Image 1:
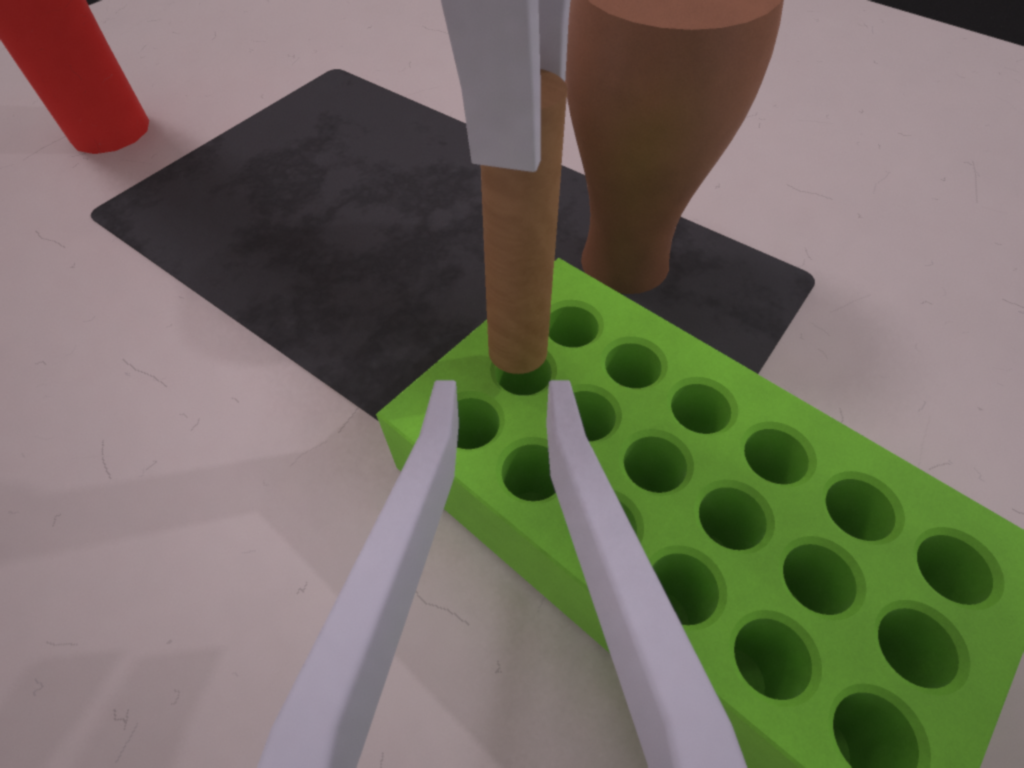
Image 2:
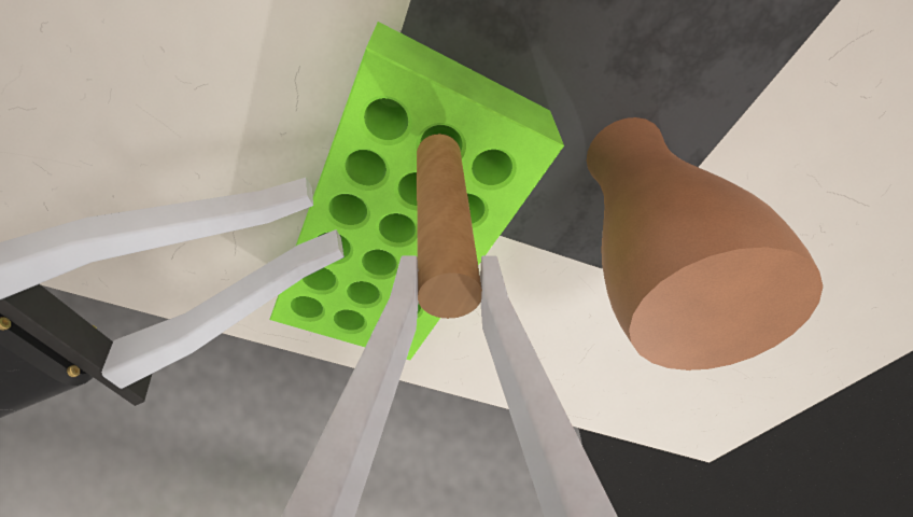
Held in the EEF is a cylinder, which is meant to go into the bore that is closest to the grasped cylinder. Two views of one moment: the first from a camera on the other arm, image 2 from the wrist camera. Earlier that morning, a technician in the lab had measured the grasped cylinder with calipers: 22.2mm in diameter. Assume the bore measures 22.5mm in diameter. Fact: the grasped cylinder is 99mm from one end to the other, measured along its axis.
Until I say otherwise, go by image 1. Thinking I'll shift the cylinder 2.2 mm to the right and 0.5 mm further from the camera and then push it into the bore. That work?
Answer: Not yet. Tilt the cylinder's tail end 3 deg nearer to the camera, pivoting on its tip. Then make that move, and push it straight in.
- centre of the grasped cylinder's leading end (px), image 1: [517, 350]
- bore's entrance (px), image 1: [523, 369]
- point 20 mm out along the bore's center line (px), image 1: [523, 337]
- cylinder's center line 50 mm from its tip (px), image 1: [519, 245]
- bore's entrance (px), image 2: [441, 146]
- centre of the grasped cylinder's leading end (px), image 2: [438, 154]
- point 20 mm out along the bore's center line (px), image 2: [440, 165]
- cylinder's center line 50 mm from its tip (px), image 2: [443, 212]
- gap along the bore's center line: 12.6 mm
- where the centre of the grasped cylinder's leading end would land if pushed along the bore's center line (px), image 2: [439, 143]
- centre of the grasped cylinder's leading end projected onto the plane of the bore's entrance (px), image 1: [518, 370]
